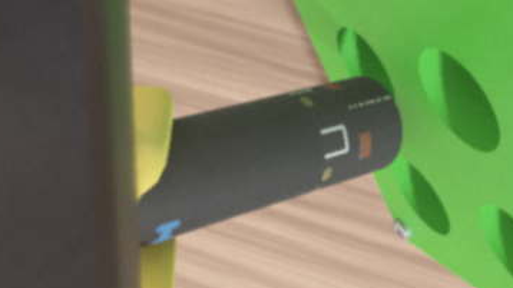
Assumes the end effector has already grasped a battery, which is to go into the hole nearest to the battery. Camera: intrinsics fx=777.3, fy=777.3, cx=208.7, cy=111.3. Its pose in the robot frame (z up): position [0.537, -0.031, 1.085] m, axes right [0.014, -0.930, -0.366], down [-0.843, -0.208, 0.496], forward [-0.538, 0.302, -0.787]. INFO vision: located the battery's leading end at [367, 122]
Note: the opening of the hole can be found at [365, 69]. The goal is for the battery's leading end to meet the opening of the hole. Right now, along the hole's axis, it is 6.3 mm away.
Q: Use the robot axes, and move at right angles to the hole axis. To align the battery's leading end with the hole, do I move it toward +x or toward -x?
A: +x
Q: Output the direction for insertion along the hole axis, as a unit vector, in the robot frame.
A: [0.35, -0.64, -0.68]
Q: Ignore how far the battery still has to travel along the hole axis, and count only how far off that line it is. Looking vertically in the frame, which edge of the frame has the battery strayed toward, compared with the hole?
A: The bottom edge
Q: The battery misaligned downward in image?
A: Yes
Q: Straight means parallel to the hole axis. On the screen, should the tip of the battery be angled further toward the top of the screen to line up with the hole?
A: Yes
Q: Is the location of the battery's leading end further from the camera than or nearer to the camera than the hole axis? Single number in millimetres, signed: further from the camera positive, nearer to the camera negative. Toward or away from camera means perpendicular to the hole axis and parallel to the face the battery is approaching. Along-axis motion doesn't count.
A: -1
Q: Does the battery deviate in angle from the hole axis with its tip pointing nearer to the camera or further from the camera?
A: further
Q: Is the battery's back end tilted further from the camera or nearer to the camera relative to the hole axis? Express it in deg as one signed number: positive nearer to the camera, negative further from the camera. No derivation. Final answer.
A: 25
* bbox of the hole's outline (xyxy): [336, 26, 395, 111]
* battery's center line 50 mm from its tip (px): [171, 177]
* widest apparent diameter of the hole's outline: 97 px
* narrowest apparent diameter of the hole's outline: 34 px
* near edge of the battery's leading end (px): [400, 110]
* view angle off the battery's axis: 47 degrees
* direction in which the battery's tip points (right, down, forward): [0.83, -0.19, 0.52]
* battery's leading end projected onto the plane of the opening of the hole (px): [391, 108]
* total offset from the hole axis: 10 mm
